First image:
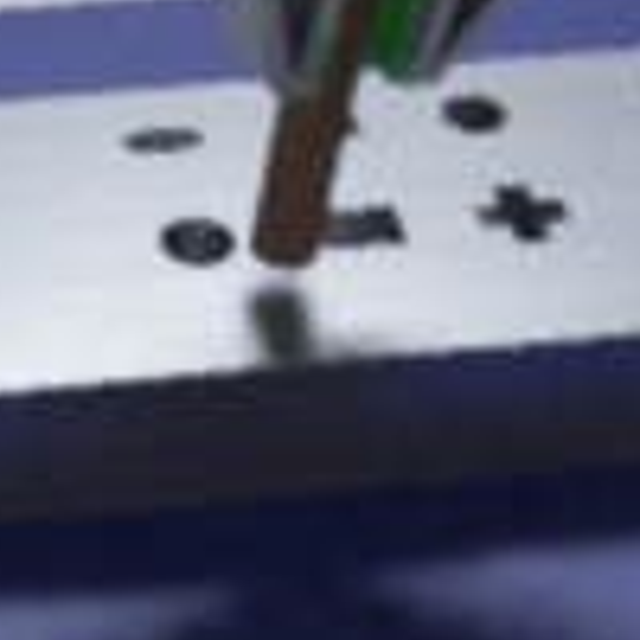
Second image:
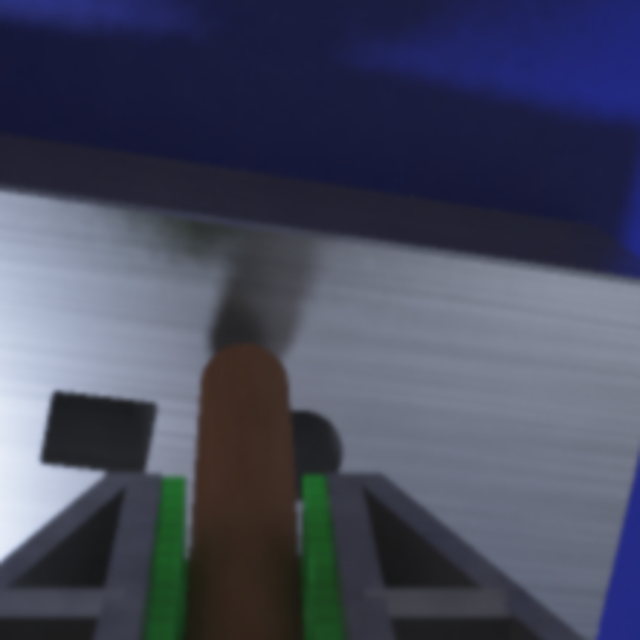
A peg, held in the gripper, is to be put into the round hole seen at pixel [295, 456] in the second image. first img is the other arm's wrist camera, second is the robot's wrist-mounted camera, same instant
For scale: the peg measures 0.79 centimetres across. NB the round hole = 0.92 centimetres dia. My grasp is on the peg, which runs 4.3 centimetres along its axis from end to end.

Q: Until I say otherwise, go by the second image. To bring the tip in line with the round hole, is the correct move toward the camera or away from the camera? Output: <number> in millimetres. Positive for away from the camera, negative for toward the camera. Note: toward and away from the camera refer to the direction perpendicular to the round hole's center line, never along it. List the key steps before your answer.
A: The second image: tip at [244, 384], round hole at [295, 456]
The first image: tip at [282, 251], round hole at [197, 241]
Let g be the gap along the axis, d the offset away from the second image's camera, and s the offset to the right in the second image
s ≈ -2.1 mm
In the second image it looks -7.2 mm out along the axis: 0.49 g + 0.87 d + 0.02 s = -7.2
In the first image it looks -0.2 mm out along the axis: 0.77 g + 0.44 d - 0.46 s = -0.2
Solving: g = 4.7 mm, d = -10.9 mm
Final answer: 10.9
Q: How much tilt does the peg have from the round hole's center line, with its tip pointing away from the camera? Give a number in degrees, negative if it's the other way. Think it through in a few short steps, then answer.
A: Tip at [244, 384]
30 mm back along its center line: [244, 627]
If it were straight, that would be at [313, 582]
The difference has a component of 19.2 px away from the camera
At about 13.96 px/mm, that's 19.2 / 13.96 = 1.4 mm
Its tail end leans asin(1.4 / 30) = 3° that way, so its tip points toward the camera
Final answer: -3
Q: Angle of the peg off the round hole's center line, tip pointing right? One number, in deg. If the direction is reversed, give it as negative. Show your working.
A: Tip at [244, 384]
30 mm back along its center line: [244, 627]
If it were straight, that would be at [313, 582]
The difference has a component of 80.9 px left
At about 15.54 px/mm, that's 80.9 / 15.54 = 5.2 mm
Its tail end leans asin(5.2 / 30) = 10° that way, so its tip points right
Final answer: 10
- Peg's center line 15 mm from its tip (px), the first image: [308, 133]
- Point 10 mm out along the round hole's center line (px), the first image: [204, 172]
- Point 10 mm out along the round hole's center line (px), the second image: [317, 512]
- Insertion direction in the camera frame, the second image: [-0.15, -0.13, 0.98]
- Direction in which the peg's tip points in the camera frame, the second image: [0.00, -0.23, 0.97]
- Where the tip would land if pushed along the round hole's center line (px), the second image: [236, 363]
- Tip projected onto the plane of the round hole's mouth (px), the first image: [278, 283]
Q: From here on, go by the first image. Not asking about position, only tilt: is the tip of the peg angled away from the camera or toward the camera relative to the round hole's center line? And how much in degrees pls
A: Toward, 9 degrees
